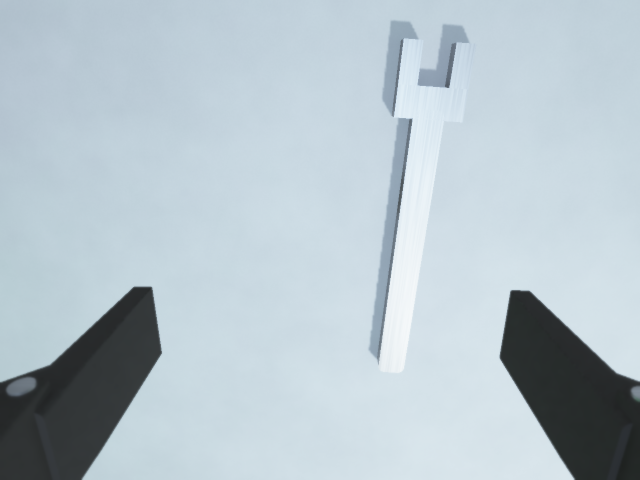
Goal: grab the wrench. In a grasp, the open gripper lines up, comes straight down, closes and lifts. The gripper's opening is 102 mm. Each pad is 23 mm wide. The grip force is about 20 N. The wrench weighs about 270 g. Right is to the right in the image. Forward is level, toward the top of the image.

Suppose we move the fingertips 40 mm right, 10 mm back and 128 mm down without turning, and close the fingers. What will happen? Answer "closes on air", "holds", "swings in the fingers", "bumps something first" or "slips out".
holds
